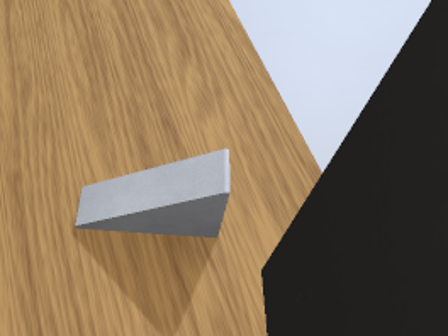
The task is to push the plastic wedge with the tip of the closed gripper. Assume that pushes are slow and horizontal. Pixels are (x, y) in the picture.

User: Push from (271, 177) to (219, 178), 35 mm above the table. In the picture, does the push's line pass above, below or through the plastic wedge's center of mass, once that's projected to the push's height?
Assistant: Through it

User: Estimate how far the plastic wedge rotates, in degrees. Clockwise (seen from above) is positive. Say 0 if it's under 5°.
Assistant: 0
